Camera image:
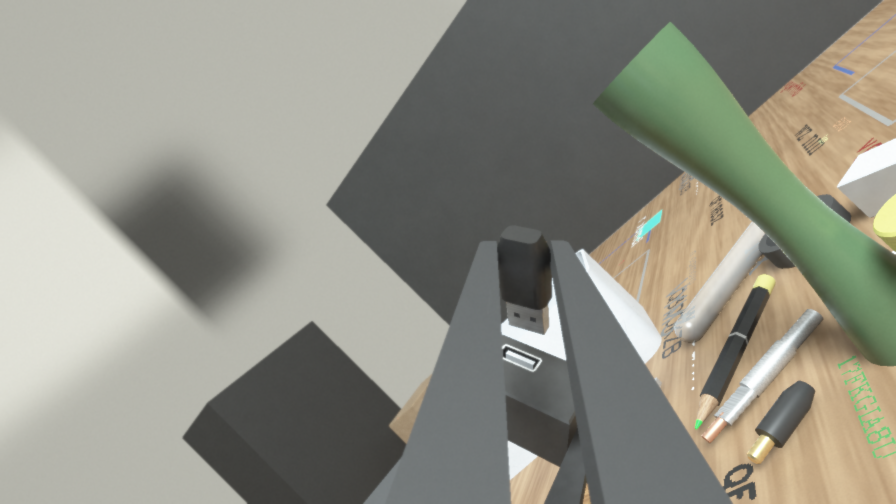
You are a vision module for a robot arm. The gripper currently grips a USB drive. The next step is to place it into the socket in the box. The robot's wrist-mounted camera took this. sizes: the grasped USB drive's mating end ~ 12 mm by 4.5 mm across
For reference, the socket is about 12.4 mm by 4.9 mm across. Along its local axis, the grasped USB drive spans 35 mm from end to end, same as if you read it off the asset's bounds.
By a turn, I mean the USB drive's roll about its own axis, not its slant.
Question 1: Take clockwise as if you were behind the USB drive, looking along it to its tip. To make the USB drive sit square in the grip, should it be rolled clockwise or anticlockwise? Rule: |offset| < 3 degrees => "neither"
anticlockwise

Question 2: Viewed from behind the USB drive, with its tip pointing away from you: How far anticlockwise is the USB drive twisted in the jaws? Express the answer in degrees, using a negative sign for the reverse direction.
-28

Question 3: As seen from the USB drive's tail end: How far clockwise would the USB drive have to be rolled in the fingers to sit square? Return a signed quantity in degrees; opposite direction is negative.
-28

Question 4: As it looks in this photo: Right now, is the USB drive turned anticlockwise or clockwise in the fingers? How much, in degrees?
clockwise, 28 degrees
